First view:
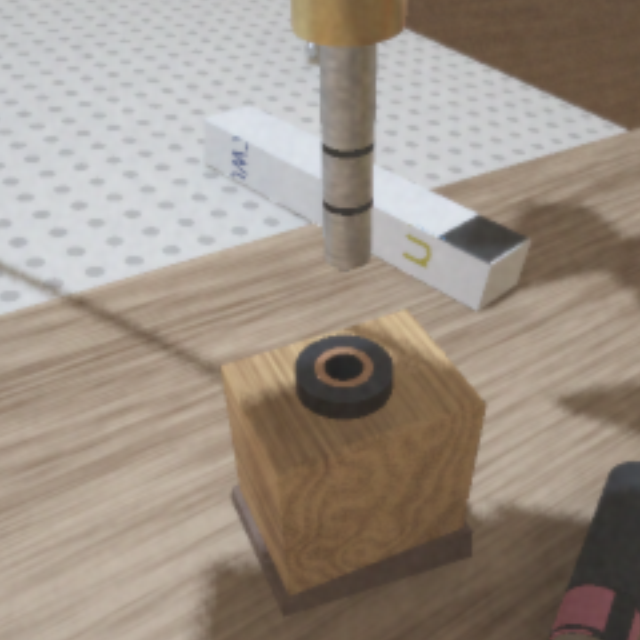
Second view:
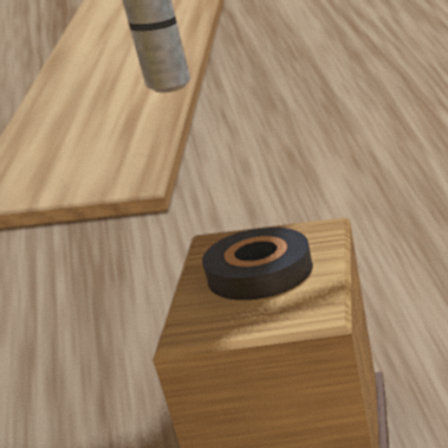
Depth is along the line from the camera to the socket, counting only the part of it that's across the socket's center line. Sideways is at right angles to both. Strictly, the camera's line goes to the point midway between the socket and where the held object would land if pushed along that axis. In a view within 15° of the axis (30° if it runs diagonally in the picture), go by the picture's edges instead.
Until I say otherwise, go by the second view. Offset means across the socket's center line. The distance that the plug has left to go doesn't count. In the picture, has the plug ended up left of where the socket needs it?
Yes
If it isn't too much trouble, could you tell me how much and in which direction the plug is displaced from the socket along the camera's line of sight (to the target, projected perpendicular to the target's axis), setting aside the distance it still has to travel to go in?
4 mm away from the camera
